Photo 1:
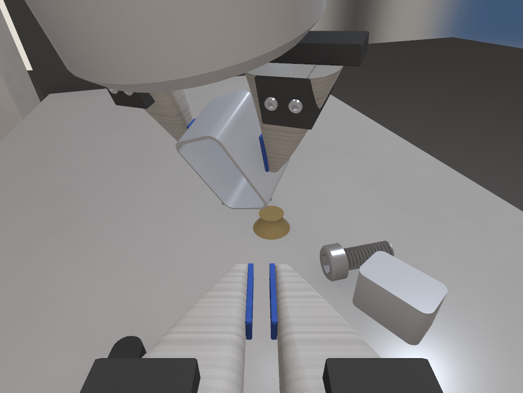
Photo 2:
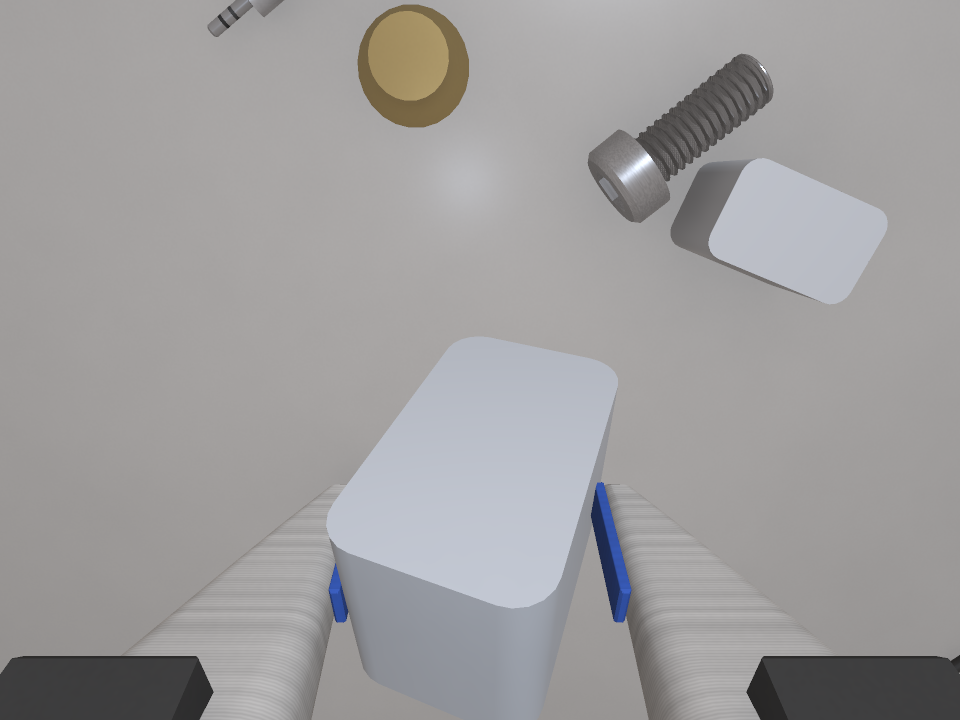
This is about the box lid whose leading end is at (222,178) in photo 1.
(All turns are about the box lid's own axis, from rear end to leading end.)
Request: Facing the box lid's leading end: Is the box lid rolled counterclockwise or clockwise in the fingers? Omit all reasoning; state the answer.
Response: counterclockwise
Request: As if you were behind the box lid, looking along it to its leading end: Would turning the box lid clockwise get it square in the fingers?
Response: no
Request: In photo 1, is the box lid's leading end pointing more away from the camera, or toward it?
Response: toward
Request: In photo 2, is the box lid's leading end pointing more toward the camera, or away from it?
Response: away
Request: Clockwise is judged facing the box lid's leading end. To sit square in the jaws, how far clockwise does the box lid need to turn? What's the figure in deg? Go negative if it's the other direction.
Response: 21
